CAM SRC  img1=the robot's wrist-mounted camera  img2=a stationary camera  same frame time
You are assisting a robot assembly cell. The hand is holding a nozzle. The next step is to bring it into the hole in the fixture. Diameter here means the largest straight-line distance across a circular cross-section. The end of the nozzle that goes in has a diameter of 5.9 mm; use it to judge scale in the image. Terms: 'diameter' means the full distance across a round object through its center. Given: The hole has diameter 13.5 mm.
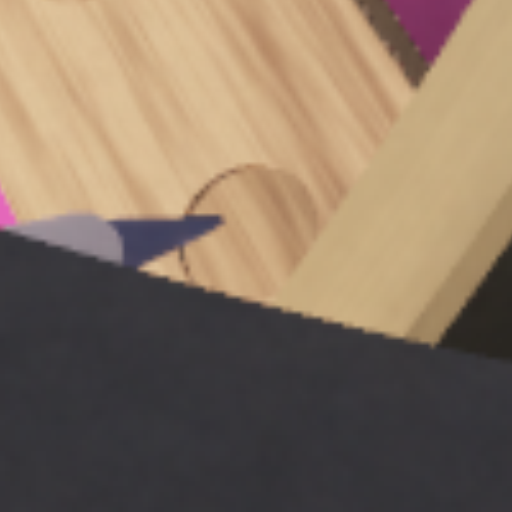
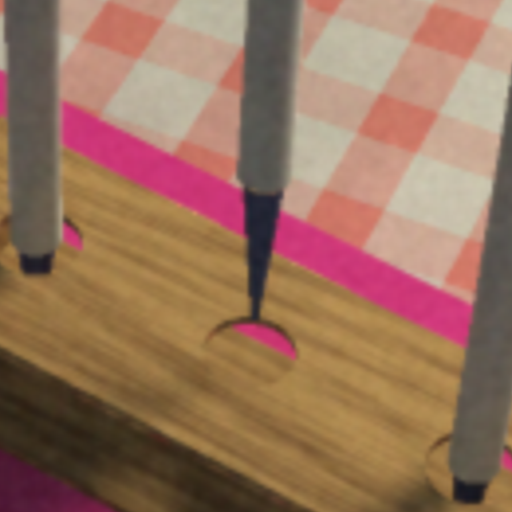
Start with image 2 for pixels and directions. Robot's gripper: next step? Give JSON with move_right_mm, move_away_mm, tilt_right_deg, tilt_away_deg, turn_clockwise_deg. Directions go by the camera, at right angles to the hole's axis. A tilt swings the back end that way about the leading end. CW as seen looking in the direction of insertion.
{"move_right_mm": -0.3, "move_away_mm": 0.0, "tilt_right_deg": 0, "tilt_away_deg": -18, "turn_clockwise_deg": 0}
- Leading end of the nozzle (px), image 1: (218, 220)
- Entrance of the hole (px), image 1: (247, 234)
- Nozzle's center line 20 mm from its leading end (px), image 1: (98, 252)
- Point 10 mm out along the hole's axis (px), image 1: (209, 218)
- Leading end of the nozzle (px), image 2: (254, 319)
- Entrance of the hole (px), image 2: (249, 351)
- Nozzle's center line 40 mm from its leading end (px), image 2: (271, 61)
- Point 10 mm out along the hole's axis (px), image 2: (253, 305)
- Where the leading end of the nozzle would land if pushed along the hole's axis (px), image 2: (252, 352)
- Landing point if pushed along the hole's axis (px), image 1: (244, 232)
